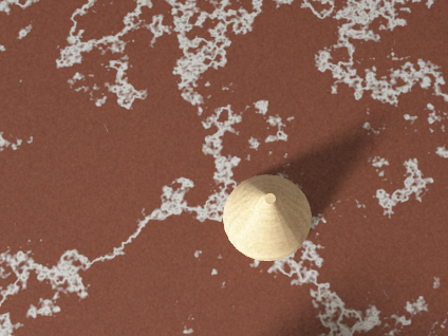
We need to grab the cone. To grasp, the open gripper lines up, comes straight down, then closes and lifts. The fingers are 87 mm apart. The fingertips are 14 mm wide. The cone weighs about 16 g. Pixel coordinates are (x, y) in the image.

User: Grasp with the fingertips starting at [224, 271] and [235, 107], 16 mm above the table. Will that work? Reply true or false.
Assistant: false
